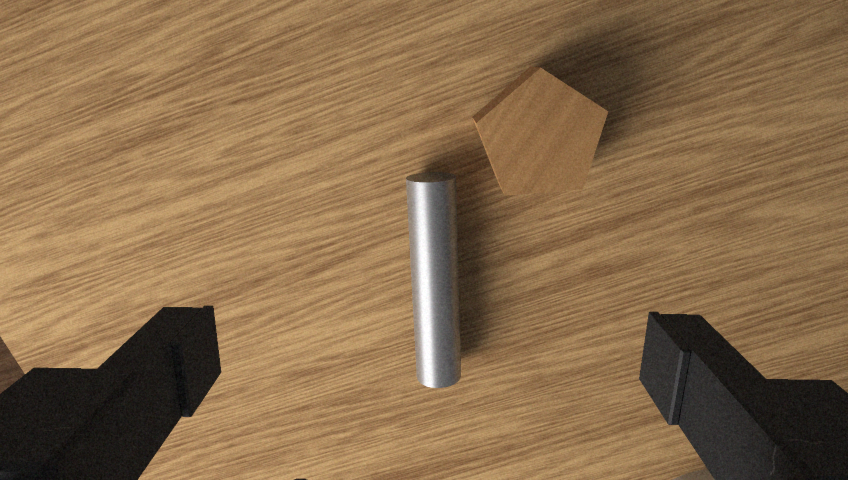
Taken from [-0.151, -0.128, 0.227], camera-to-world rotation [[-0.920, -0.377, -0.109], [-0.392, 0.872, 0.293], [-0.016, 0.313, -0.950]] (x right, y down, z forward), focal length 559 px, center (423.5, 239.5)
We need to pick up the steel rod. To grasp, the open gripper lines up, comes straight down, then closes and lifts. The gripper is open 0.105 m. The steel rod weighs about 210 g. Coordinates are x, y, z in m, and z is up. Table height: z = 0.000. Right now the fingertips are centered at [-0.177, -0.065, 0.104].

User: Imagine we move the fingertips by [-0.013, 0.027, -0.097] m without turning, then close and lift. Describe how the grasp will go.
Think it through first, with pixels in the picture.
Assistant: Open fingertips: [312, 293] and [556, 296]
Their height above the table: 0.006 m
Way in: clear.
The fingers overlap it by 0.013 m from their tips.
Width at the pads: 0.019 m
Once gripped, the pads press on it head-on.
Weight: about 210 g
Center of mass: [435, 282], 0.007 m horizontally from the middle of where it's gripped
The pads can hold that.
Answer: It's held firmly, and lifts cleanly.

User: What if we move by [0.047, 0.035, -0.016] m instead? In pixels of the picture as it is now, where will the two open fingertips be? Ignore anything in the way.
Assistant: [46, 352] and [414, 358]

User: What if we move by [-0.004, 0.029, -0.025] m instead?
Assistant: [232, 383] and [576, 389]

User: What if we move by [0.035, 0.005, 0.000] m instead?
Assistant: [74, 303] and [506, 309]
